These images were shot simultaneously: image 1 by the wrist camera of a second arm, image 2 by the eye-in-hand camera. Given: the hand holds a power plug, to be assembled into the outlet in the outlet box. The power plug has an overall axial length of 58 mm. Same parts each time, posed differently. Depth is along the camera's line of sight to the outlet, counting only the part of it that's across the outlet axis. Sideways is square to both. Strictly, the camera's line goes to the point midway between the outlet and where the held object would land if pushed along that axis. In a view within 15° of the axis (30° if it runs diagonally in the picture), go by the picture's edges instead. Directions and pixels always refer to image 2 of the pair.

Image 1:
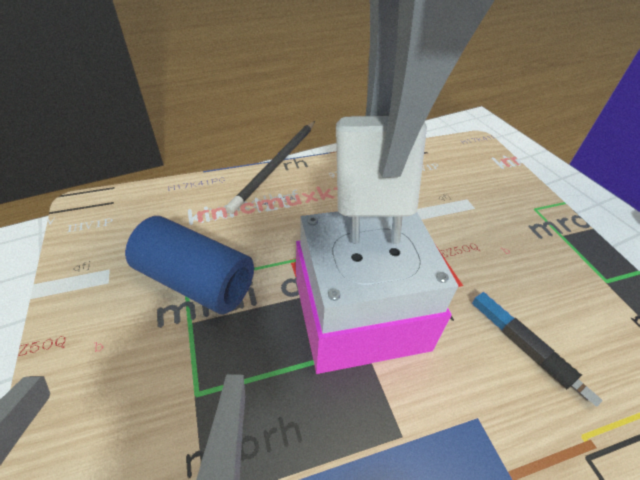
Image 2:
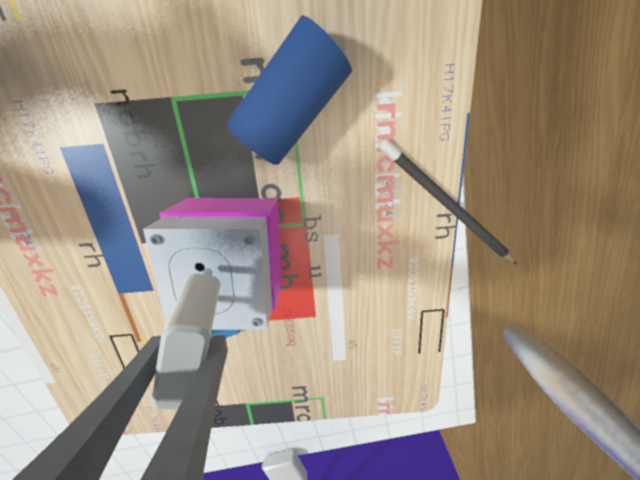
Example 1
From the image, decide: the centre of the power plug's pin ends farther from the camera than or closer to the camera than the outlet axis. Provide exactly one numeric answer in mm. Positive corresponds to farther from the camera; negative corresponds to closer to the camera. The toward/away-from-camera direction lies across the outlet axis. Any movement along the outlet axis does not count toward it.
-2.1
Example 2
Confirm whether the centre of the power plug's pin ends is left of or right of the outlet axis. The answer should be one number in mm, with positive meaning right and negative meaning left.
+2.6
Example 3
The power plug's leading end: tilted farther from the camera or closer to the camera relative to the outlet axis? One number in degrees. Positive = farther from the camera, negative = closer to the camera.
+9
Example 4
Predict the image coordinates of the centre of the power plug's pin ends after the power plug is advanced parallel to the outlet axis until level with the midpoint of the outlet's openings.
[208, 282]

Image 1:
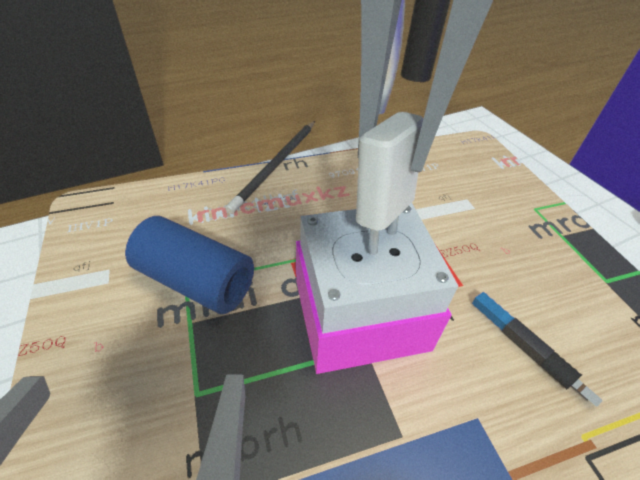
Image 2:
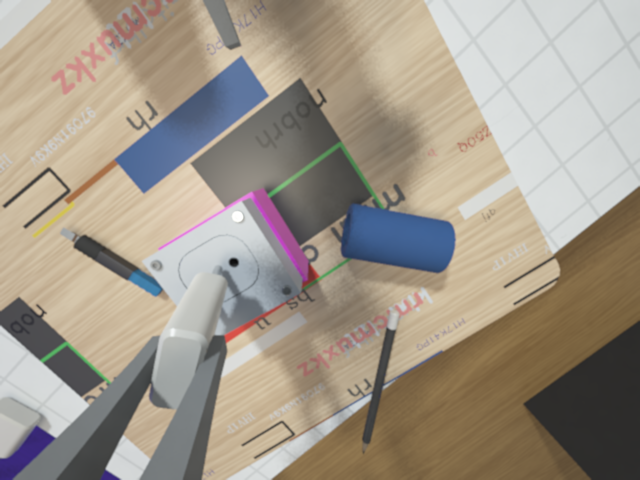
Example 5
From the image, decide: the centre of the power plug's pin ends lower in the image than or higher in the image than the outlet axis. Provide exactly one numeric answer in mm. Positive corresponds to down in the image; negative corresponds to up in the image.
+6.1
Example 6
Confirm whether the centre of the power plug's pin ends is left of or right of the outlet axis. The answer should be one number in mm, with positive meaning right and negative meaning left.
-1.7
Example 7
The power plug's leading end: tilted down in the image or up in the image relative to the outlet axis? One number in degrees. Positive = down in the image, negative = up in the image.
-8
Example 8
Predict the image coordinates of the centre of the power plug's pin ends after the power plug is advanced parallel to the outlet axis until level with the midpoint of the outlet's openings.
[216, 281]

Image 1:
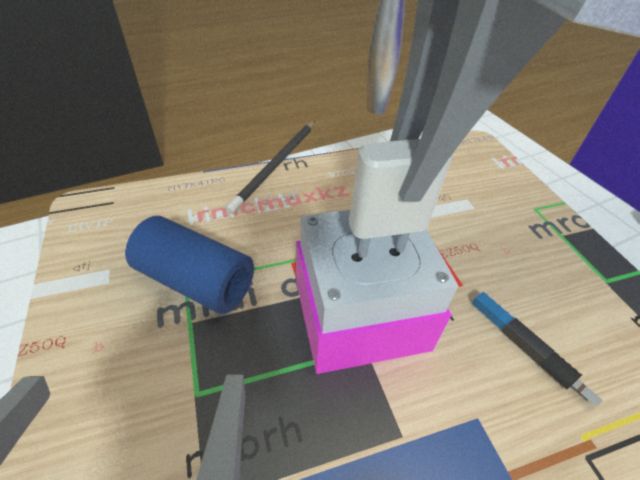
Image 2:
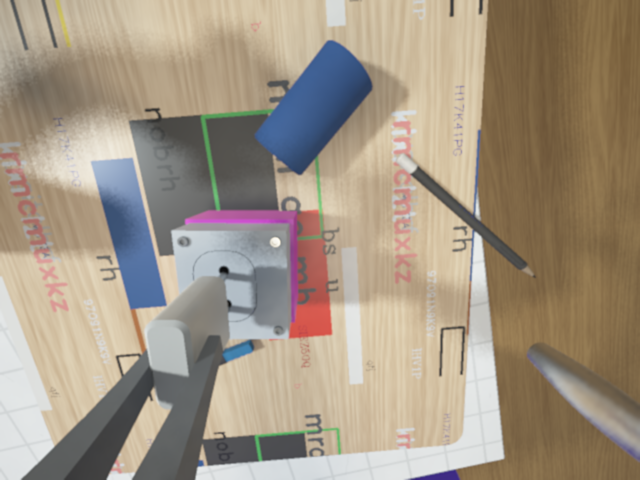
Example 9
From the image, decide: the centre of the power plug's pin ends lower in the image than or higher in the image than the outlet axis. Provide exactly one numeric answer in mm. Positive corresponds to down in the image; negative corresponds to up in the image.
+2.6
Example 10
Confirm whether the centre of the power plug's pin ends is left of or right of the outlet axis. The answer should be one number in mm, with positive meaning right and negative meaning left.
+0.1
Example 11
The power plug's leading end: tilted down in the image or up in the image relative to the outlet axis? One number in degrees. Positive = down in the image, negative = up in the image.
-1
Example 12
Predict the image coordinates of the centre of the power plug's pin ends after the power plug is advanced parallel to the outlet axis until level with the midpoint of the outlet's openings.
[225, 292]

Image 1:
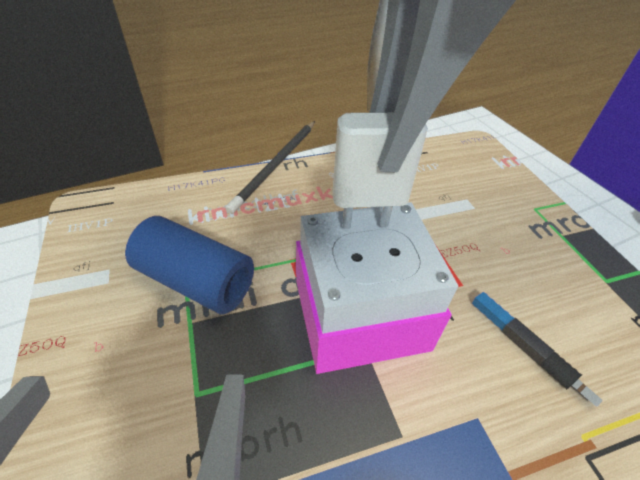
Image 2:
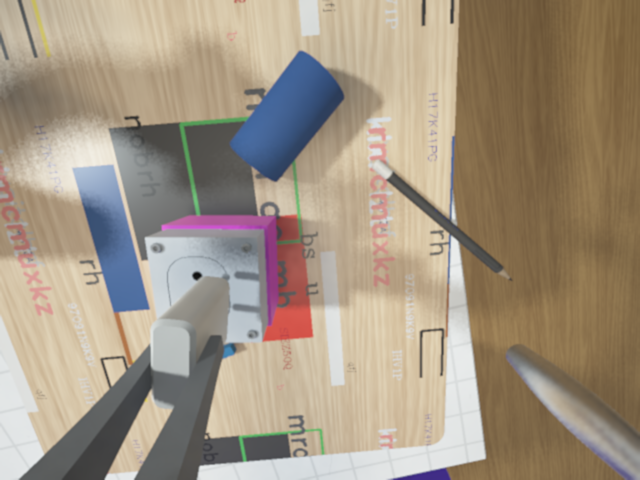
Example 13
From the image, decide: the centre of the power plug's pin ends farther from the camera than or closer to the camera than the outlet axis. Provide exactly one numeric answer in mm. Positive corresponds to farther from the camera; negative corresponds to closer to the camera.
-11.1
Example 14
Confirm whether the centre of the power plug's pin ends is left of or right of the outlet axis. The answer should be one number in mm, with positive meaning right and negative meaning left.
+11.1
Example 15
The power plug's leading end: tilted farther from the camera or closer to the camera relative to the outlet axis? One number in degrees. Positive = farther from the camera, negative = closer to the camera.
0
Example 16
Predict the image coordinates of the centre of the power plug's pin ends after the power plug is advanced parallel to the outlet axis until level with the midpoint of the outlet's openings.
[227, 290]
